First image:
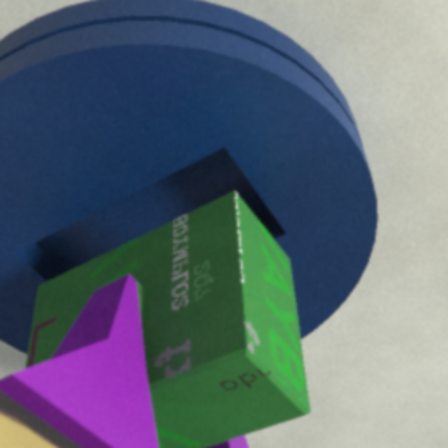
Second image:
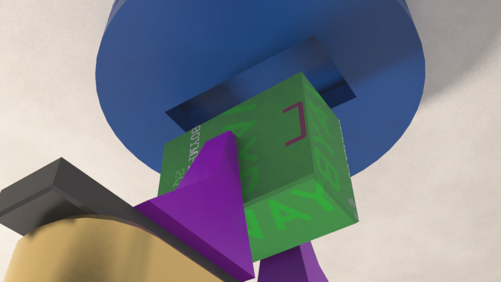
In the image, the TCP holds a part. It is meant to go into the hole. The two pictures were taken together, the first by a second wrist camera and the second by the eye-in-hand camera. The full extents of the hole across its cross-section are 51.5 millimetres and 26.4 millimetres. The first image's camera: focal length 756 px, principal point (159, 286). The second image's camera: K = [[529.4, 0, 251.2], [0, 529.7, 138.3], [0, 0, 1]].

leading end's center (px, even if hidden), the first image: (161, 270)
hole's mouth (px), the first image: (148, 243)
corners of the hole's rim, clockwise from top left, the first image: (14, 252), (224, 147), (286, 233), (88, 319)
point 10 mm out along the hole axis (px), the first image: (148, 277)
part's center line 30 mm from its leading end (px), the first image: (159, 396)
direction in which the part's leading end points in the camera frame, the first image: [0.01, -0.75, 0.66]
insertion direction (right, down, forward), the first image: [0.00, -0.74, 0.68]
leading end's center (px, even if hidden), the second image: (250, 130)
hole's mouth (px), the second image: (259, 104)
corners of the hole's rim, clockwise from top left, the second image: (164, 112), (314, 34), (356, 97), (215, 160)
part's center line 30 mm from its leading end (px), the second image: (252, 214)
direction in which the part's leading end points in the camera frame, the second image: [-0.01, -0.71, 0.71]
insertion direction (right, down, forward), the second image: [0.00, -0.72, 0.69]
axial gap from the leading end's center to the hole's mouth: 9.4 mm
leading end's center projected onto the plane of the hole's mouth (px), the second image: (250, 108)
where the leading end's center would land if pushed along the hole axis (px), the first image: (161, 238)
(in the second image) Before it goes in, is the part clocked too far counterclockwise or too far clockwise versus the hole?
counterclockwise
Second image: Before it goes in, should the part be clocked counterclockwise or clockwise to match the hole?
clockwise
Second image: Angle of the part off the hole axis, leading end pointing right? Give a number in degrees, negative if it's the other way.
-1
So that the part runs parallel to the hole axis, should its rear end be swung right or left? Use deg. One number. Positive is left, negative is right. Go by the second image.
1
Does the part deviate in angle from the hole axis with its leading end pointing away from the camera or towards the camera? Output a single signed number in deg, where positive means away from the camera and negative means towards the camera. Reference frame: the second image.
1
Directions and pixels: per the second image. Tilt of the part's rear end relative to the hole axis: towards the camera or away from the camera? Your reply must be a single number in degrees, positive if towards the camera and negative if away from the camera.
1
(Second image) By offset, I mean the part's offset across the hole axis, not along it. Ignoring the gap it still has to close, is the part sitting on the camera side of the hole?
No
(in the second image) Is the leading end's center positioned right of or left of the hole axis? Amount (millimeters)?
left, 2.7 mm
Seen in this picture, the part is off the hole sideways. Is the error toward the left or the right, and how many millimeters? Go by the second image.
Toward the left, 2.7 mm
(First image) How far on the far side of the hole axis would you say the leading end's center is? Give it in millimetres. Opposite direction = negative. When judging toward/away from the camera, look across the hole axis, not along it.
-1.6
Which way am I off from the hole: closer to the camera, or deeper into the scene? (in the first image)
Closer to the camera.
